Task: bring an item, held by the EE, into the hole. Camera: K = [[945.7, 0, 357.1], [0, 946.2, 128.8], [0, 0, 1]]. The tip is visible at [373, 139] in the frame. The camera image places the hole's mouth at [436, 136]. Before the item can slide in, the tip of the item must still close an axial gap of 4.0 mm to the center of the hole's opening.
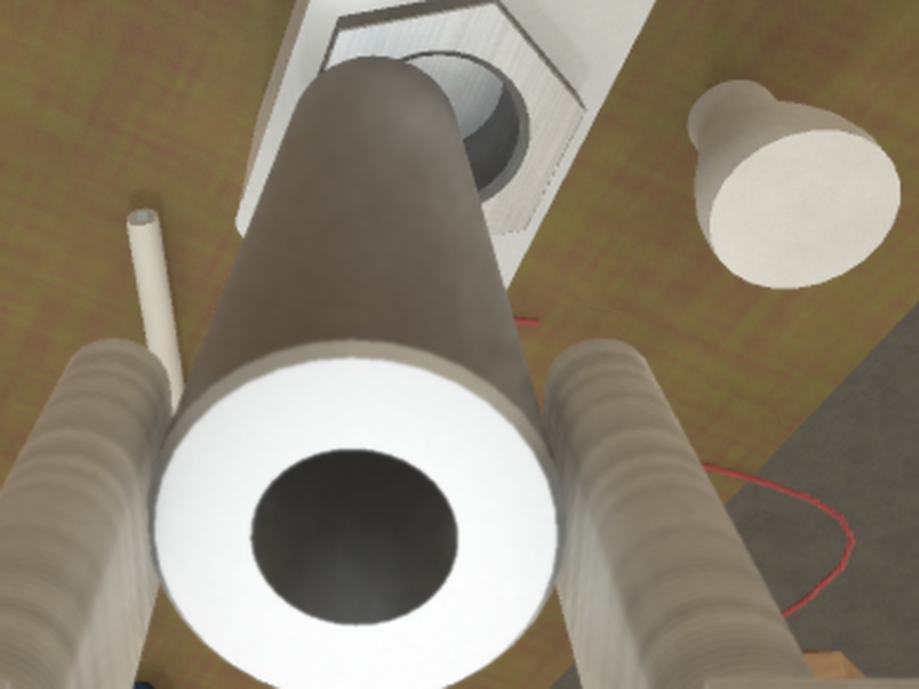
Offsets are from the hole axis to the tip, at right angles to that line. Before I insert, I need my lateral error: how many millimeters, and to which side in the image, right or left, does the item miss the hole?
13.2 mm, left
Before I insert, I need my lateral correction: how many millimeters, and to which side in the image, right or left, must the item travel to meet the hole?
13.2 mm, right
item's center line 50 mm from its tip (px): [369, 226]
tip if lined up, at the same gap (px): [438, 145]
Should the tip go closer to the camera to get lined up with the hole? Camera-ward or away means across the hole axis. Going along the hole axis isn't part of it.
no
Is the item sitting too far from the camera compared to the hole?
No
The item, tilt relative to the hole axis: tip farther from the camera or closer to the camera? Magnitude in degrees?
farther, 13°
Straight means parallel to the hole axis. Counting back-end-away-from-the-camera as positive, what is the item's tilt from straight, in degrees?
-13 degrees
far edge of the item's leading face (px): [382, 219]
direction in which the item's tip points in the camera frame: [0.03, -0.26, 0.97]
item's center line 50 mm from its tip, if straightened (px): [378, 287]
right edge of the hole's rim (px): [520, 128]
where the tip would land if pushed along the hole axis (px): [373, 130]
